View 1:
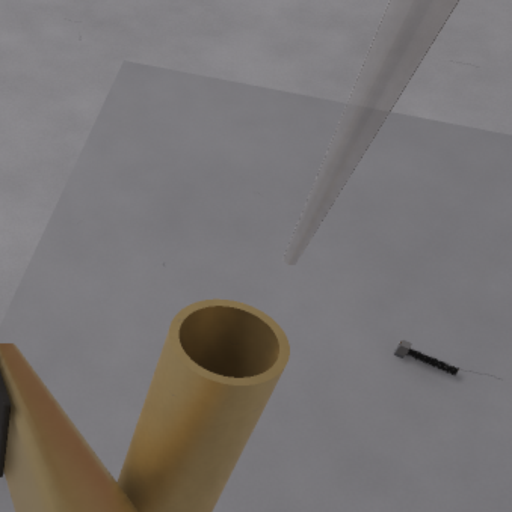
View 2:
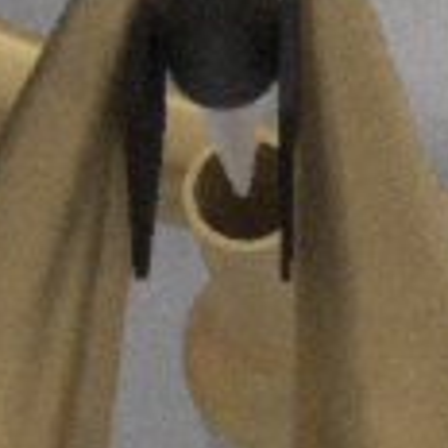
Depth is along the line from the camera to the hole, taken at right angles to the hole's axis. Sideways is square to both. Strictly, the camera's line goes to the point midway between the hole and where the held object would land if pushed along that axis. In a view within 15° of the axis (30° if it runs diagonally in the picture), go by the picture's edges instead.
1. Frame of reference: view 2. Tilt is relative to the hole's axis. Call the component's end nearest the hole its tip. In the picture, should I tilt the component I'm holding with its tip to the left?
No

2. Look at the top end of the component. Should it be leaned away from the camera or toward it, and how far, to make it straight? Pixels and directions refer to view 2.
Away from the camera, 9 degrees

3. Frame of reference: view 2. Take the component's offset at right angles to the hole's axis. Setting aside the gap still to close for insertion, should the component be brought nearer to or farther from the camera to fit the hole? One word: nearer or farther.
farther
